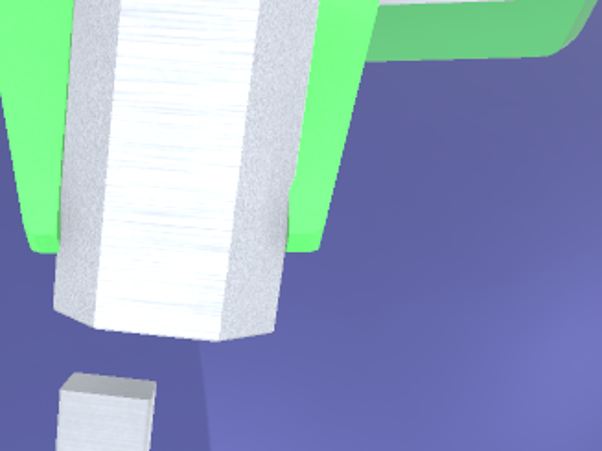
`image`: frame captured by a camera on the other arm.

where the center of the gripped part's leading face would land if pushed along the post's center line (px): (153, 396)
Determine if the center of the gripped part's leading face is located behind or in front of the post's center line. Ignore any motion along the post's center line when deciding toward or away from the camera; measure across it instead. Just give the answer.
in front
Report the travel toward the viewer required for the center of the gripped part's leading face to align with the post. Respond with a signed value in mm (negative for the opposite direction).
-5
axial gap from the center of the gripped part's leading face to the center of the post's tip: 11 mm
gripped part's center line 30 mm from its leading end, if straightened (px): (186, 85)
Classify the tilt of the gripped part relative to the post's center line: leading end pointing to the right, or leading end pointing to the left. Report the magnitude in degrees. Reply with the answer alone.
0.0°
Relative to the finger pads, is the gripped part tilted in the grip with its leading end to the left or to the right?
left
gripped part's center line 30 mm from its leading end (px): (186, 85)
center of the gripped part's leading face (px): (161, 321)
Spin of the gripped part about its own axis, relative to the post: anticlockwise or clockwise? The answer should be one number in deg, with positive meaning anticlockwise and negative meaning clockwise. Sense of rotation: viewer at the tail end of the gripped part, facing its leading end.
0.0
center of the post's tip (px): (110, 385)
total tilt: 0.0°
